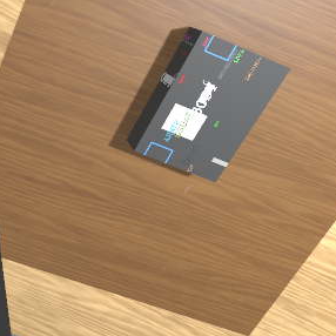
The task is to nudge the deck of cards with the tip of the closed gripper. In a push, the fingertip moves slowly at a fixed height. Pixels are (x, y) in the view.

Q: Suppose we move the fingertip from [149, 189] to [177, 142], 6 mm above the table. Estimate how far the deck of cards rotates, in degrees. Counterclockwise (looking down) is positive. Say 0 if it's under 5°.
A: 0
